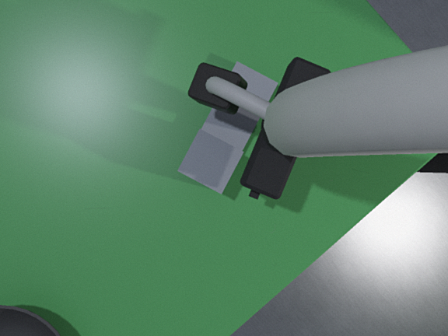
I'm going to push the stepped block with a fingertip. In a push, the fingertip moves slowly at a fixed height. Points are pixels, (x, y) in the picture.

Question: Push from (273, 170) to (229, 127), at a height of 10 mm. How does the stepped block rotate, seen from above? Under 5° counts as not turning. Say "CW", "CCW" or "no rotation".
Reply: CCW
